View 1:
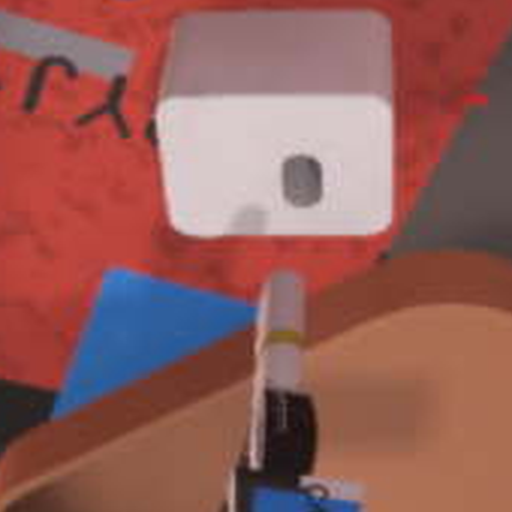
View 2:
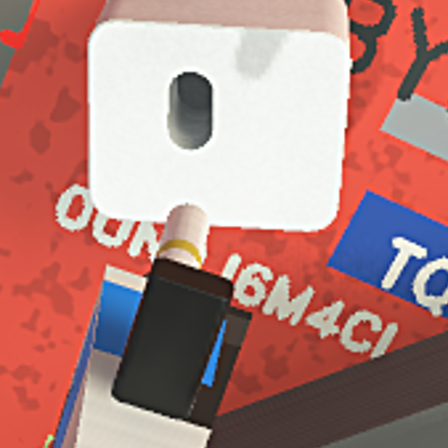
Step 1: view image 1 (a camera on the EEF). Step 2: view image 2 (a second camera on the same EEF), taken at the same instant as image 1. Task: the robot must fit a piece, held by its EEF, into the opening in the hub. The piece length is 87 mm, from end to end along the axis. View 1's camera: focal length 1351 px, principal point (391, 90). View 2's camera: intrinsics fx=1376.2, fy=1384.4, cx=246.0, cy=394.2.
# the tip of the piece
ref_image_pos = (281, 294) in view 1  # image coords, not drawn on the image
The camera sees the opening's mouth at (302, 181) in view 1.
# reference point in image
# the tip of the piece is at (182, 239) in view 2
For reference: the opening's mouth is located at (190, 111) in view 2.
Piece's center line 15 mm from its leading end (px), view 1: (278, 386)
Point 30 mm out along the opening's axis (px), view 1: (293, 336)
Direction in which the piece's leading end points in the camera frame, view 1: [-0.04, -0.62, 0.78]
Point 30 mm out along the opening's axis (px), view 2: (169, 205)
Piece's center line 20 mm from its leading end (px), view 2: (161, 321)
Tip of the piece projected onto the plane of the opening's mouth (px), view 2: (199, 150)
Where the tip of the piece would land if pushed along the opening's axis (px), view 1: (291, 154)
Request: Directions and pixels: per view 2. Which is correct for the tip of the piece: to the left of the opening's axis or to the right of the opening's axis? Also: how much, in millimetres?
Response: 2.3 mm right
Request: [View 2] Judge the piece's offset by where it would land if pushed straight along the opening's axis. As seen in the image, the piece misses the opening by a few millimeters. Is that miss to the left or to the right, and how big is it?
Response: To the right, 2.3 mm
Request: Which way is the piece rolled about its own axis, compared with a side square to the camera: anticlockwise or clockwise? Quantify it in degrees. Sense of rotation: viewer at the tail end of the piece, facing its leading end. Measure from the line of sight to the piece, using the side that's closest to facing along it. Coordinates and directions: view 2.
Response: 4.0 deg clockwise
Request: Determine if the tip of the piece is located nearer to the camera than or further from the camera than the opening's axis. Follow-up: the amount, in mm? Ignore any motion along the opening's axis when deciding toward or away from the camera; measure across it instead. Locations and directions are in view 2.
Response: 5.0 mm further
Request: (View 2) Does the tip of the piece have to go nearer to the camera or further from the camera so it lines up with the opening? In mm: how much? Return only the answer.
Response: 5.0 mm nearer
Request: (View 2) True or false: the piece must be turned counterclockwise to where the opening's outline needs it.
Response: True
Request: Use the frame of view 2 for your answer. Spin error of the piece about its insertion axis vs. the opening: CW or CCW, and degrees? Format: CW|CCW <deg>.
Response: CW 15.6
